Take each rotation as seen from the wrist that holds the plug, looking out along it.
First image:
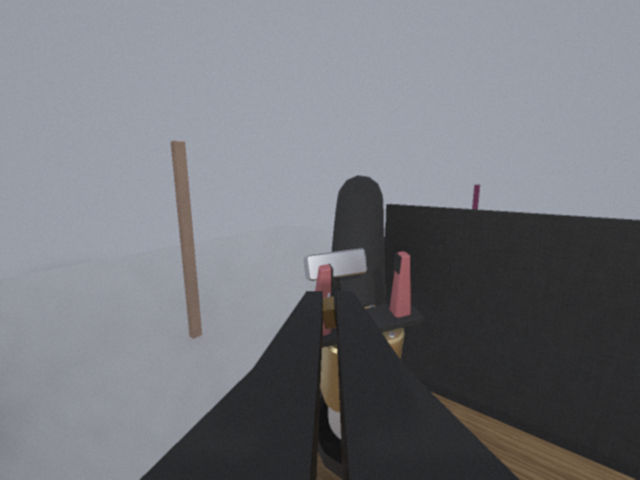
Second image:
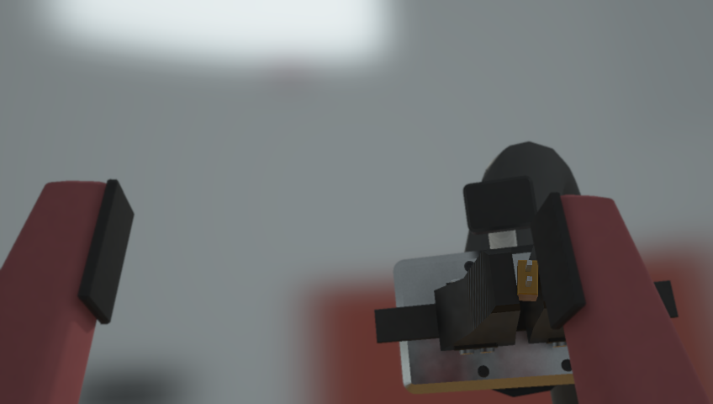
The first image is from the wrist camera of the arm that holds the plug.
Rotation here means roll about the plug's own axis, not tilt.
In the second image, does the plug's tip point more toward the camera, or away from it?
Toward
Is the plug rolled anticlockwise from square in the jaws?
Yes
